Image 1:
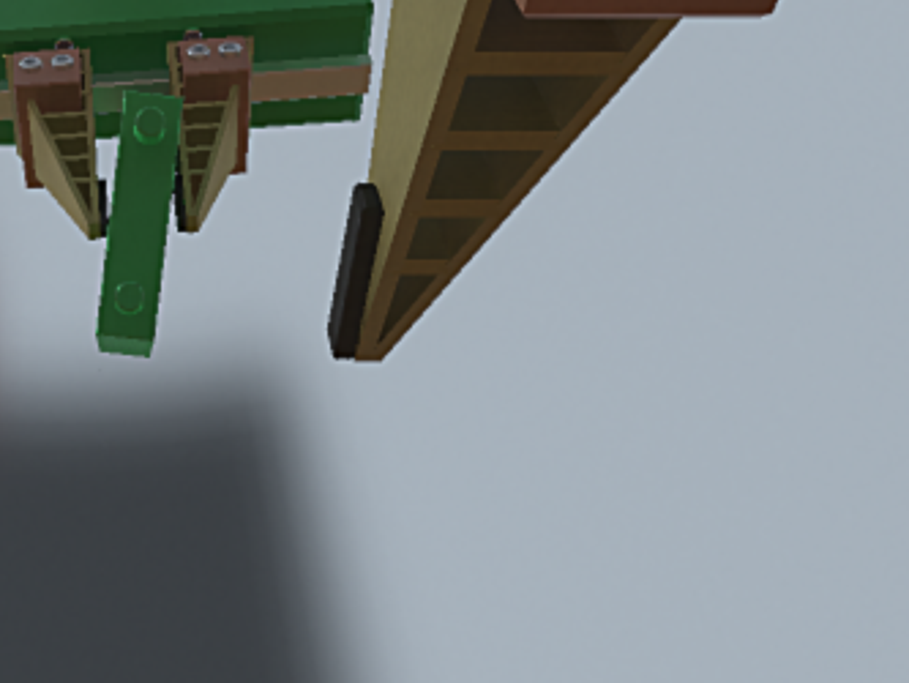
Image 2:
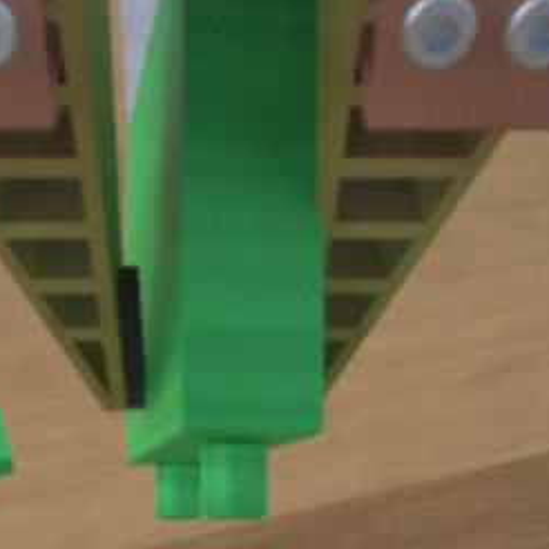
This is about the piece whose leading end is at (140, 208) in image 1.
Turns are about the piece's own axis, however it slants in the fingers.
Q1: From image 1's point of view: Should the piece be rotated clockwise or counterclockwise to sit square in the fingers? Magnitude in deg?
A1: Counterclockwise, 10 degrees

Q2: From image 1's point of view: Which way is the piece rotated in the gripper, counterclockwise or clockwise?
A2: Clockwise

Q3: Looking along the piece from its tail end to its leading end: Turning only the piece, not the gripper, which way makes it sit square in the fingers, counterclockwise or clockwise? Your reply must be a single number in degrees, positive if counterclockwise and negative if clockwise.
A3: -10

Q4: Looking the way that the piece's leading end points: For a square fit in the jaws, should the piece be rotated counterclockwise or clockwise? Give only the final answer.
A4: Clockwise
